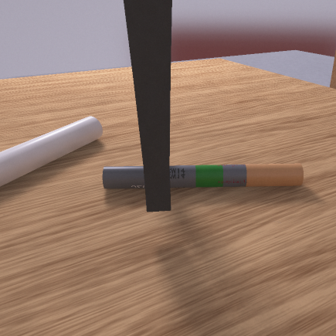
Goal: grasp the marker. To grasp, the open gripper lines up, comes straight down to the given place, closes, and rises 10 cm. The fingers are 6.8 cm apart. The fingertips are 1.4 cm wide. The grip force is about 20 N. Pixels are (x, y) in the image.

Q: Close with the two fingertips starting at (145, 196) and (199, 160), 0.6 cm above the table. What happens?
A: It's held firmly, and lifts cleanly.
